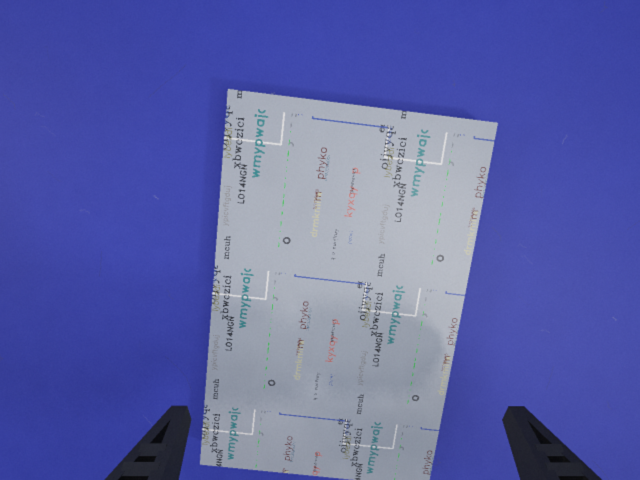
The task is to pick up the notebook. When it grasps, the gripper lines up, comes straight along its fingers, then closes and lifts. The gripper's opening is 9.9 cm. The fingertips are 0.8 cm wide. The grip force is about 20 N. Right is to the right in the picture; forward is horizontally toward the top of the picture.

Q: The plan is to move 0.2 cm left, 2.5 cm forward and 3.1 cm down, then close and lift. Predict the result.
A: It's held firmly, and lifts cleanly.

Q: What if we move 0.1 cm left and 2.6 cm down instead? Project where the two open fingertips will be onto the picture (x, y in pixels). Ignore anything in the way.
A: (209, 371) and (472, 371)

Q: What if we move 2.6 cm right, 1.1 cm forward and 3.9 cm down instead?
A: (282, 329) and (528, 329)
